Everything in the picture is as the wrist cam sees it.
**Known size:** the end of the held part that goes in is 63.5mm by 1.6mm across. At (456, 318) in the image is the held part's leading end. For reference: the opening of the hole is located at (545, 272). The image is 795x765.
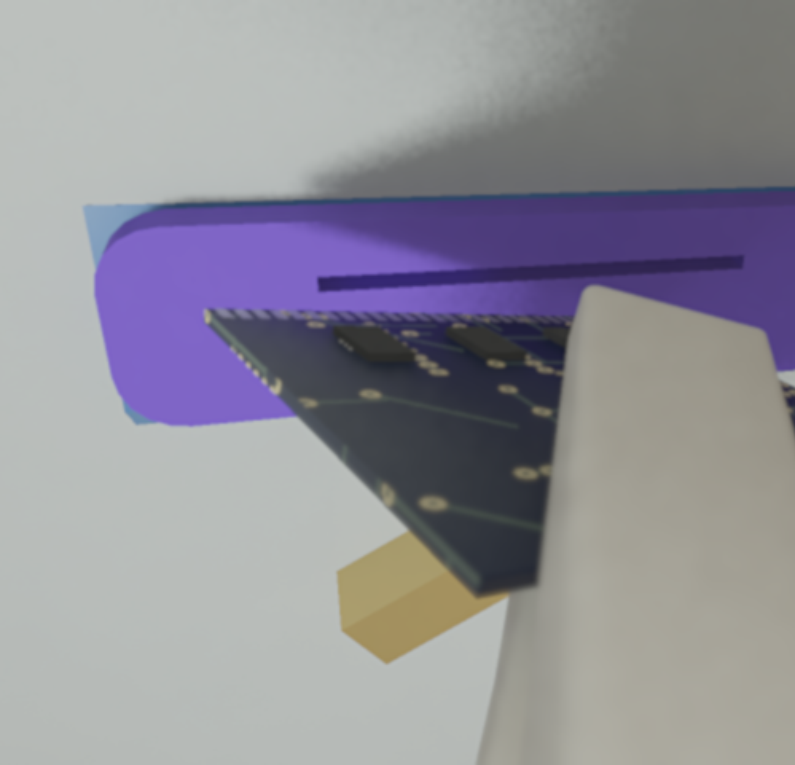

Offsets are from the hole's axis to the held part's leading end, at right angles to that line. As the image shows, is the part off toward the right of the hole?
No
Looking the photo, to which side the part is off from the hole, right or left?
Left
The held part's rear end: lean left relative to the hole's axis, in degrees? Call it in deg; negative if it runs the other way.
-20
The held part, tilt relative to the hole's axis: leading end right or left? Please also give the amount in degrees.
Left, 20°
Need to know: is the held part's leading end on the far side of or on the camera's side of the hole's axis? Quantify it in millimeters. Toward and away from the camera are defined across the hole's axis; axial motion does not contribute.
Camera's side, 5.2 mm
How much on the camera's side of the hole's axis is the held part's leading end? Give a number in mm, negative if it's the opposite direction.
5.2
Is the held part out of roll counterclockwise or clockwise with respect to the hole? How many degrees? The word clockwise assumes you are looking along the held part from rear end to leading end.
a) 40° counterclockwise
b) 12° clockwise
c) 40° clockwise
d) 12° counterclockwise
b
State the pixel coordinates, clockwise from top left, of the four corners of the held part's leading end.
(214, 307), (636, 316), (634, 326), (213, 321)
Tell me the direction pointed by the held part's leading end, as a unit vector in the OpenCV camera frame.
[-0.61, -0.32, 0.73]
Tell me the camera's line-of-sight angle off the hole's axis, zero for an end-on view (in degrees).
26°
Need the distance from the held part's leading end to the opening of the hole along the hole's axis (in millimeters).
12.2 mm
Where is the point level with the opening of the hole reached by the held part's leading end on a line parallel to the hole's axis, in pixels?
(443, 283)
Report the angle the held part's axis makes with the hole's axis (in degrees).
20°
